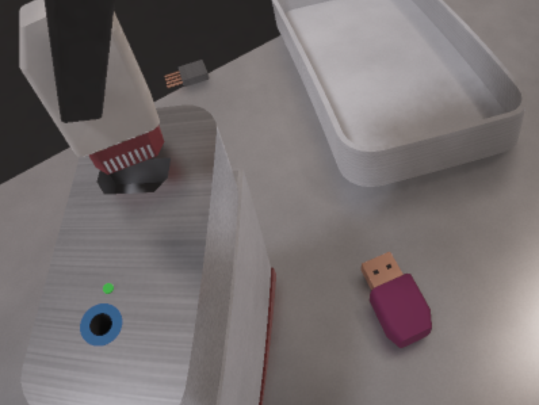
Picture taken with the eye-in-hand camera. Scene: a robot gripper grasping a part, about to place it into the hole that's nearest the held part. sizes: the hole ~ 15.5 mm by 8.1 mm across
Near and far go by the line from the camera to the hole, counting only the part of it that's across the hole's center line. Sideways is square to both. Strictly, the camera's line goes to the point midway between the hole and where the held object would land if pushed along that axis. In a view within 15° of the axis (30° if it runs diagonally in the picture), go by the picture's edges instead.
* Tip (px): (129, 153)
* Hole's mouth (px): (131, 176)
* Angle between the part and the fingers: 22°
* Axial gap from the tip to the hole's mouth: 3 mm
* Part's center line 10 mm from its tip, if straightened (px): (111, 122)
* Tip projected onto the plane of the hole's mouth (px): (134, 161)
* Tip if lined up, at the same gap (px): (126, 168)
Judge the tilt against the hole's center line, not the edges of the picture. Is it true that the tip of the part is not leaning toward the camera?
No
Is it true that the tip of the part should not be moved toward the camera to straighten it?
Yes
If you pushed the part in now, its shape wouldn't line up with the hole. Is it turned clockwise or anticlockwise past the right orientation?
It's turned anticlockwise past it.
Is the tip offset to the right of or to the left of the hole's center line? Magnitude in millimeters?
Right, 2 mm
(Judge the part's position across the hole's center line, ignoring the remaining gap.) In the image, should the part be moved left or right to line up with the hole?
Left
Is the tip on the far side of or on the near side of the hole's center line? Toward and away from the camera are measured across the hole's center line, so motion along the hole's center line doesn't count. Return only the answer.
Far side
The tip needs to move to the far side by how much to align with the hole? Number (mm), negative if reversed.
-3
